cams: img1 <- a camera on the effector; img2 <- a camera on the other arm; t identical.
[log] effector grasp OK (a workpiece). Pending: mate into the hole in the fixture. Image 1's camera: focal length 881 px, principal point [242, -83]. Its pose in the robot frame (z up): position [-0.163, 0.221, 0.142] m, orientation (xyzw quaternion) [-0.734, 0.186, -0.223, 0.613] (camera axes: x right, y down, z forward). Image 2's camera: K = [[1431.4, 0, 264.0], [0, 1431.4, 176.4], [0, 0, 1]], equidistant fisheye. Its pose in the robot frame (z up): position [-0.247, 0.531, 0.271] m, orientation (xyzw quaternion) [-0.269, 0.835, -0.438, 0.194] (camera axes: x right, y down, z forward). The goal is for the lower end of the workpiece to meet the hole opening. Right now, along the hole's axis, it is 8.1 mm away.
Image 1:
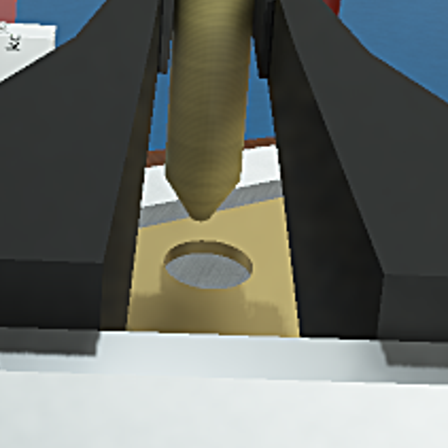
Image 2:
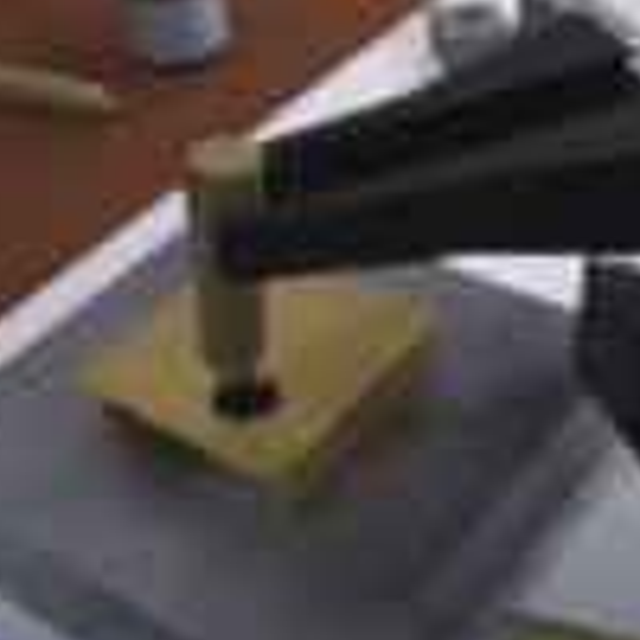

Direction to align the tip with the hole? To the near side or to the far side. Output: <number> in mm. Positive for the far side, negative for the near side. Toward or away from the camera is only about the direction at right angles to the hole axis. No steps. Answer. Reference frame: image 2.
3.1
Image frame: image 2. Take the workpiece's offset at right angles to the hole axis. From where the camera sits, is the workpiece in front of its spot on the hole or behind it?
in front
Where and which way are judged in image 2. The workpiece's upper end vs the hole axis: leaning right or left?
Right
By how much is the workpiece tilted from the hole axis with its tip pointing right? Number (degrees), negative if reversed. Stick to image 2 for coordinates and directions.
-5
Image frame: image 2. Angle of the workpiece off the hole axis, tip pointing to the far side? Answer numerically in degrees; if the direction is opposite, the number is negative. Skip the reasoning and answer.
1
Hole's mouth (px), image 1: [208, 263]
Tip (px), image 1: [200, 215]
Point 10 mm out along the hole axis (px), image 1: [213, 215]
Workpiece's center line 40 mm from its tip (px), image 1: [213, 21]
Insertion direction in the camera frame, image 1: [-0.10, 0.98, 0.15]
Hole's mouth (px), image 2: [245, 396]
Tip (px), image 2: [232, 380]
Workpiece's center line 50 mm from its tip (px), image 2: [227, 198]
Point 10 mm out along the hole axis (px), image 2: [241, 364]
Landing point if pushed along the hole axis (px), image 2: [236, 407]
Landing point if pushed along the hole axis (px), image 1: [196, 253]
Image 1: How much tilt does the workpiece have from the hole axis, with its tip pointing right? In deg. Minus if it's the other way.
2
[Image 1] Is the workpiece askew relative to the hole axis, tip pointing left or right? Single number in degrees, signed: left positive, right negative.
-2
